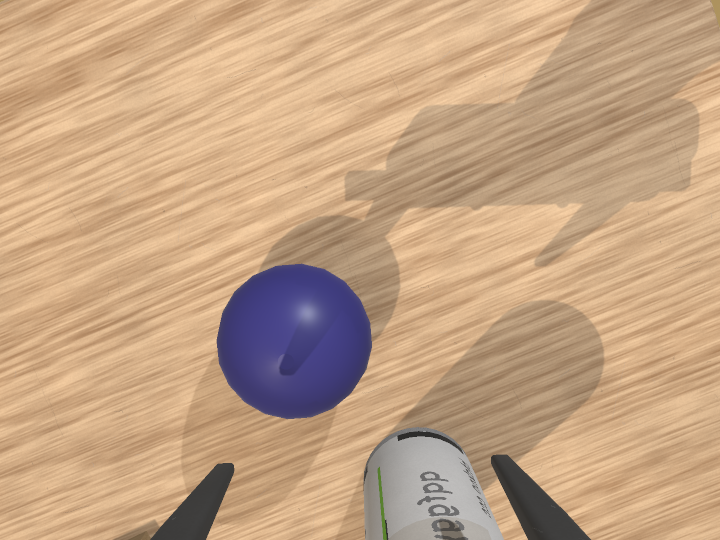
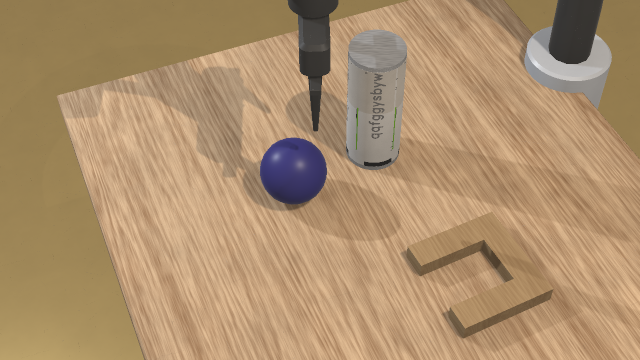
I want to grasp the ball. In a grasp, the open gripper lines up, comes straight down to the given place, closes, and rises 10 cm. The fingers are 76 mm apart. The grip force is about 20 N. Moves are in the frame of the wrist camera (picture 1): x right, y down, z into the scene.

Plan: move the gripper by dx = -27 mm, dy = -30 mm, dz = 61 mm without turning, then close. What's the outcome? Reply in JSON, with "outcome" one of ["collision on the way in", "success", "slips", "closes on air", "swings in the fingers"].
{"outcome": "success"}

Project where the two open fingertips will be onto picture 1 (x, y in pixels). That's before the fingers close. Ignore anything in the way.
(200, 340) and (387, 334)

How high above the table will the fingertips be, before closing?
36 mm

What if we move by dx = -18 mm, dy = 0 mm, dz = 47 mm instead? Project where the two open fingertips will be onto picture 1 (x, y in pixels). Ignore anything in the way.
(213, 425) and (413, 419)
